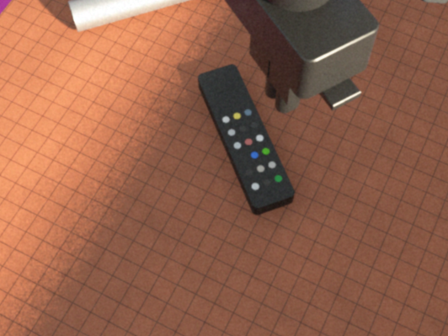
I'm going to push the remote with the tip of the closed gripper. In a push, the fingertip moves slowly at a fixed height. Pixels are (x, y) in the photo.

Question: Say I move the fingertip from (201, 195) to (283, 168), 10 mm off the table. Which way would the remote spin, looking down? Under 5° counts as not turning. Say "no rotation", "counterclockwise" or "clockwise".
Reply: counterclockwise
